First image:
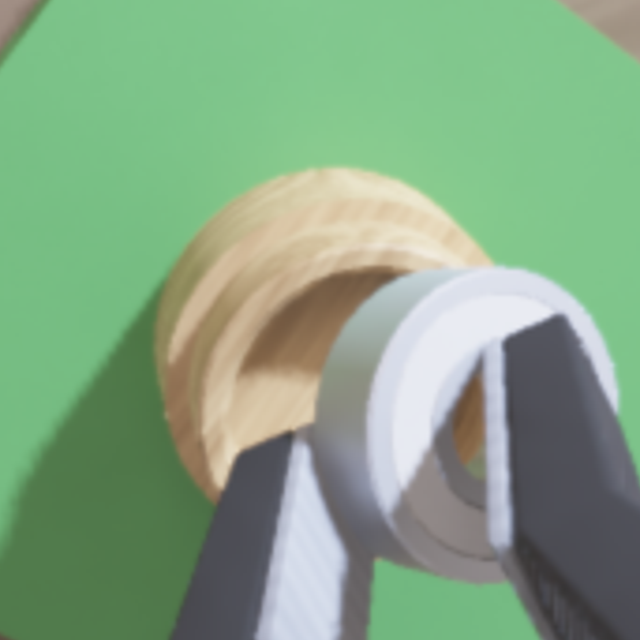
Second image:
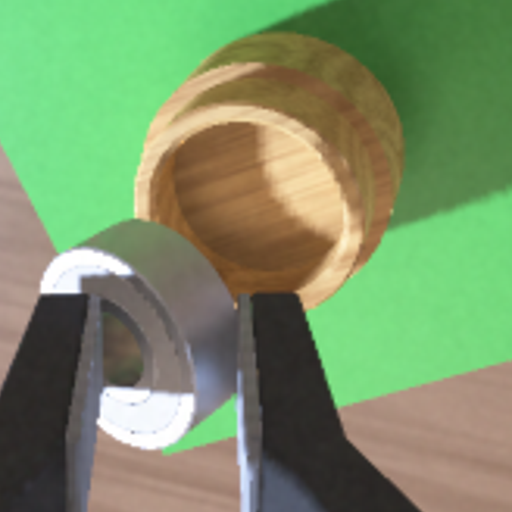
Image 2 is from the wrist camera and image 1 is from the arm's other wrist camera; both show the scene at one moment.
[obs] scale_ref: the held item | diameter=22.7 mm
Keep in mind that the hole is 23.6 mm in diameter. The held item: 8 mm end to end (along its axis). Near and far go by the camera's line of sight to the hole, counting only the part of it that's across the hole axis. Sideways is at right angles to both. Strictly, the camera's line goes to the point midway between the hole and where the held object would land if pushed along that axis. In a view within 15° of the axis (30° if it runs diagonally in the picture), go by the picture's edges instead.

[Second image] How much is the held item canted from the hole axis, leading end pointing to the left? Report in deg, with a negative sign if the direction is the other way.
-20.3
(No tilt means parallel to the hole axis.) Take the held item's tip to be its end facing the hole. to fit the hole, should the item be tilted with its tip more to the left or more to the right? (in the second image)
left
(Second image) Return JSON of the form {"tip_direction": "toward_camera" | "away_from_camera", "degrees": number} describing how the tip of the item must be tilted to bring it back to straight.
{"tip_direction": "away_from_camera", "degrees": 13.7}
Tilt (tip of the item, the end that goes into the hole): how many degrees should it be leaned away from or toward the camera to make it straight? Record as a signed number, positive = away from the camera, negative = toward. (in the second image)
13.7°
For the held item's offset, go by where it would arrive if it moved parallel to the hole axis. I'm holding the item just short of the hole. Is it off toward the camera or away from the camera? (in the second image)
It's off away from the camera.
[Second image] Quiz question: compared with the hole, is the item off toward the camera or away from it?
Away from it
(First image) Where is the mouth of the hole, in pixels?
(367,406)
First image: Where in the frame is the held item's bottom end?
(442,417)
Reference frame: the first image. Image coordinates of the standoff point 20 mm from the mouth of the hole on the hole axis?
(418,496)
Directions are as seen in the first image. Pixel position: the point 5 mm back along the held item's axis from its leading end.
(479,421)
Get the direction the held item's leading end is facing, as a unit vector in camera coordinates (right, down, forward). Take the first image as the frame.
[-0.62, 0.12, 0.77]
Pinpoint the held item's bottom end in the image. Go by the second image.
(163,316)
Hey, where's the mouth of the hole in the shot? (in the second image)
(246,214)
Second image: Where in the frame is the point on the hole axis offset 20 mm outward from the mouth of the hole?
(199,296)
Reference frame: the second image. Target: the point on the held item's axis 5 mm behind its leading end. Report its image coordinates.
(131,337)
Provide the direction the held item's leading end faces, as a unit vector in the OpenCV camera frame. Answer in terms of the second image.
[0.60, -0.27, 0.75]
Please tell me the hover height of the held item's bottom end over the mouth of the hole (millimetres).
19 mm
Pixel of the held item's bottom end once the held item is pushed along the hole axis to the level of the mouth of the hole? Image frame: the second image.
(211,239)
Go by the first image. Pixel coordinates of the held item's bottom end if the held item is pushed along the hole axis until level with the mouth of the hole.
(393,343)
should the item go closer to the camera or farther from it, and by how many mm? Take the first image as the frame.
farther from the camera, 4 mm
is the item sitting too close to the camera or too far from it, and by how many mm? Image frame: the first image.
too close to the camera, 4 mm
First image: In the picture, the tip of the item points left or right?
left
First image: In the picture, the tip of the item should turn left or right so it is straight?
right
